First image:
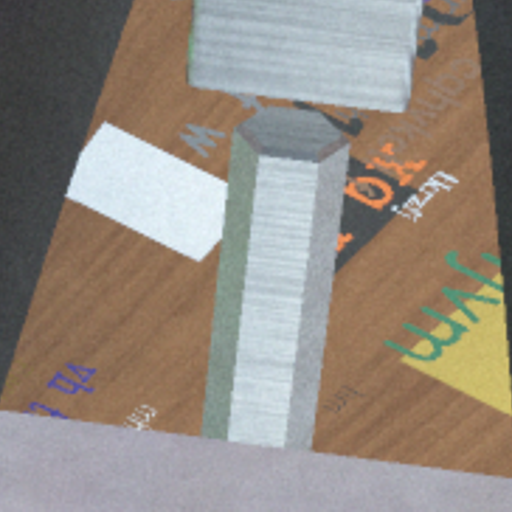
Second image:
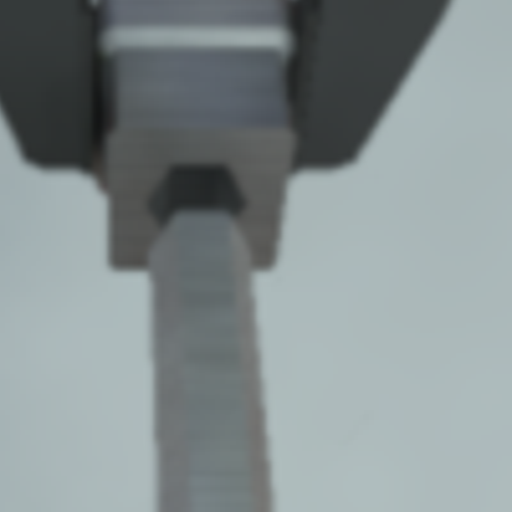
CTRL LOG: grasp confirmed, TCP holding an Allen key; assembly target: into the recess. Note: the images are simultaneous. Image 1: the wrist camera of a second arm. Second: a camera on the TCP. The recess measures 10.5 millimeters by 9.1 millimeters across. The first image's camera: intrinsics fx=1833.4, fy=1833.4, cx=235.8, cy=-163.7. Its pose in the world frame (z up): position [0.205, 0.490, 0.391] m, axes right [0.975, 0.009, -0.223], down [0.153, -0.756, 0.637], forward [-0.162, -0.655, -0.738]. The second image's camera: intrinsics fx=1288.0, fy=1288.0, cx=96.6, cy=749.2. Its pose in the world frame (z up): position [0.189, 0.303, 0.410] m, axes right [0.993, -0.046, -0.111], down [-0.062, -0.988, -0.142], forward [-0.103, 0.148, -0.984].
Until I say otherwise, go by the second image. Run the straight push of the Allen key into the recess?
Yes. It's lined up and straight, so guide it straight in.

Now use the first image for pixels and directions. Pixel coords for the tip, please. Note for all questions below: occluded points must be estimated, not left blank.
(292, 128)

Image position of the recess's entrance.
(301, 55)

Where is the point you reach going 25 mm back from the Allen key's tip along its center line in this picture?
(263, 379)

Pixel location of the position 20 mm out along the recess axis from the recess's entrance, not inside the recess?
(276, 263)

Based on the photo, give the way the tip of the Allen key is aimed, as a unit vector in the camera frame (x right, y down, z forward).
[0.09, -0.94, -0.32]

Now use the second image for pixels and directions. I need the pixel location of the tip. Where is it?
(199, 247)

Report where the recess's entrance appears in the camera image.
(196, 203)

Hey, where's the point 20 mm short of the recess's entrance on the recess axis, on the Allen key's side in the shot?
(205, 340)

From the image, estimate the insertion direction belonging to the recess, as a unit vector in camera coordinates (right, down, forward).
[0.00, -0.86, 0.52]

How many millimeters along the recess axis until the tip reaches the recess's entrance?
7 mm

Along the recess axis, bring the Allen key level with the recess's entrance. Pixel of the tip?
(196, 203)

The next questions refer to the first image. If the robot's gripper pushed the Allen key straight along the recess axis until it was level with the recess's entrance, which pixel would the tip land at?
(301, 55)
